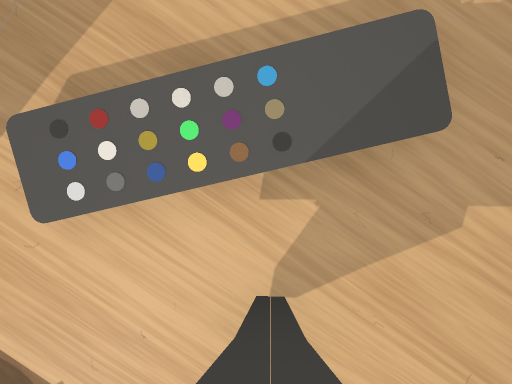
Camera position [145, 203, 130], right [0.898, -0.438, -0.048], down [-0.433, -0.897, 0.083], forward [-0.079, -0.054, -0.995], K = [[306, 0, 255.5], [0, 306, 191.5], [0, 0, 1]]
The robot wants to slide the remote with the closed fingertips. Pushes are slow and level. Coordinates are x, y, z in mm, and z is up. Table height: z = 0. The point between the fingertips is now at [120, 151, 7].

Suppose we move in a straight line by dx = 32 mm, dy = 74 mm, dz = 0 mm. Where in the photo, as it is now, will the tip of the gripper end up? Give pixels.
[261, 108]

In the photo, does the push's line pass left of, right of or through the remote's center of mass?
Right of it

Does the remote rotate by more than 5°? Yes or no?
Yes
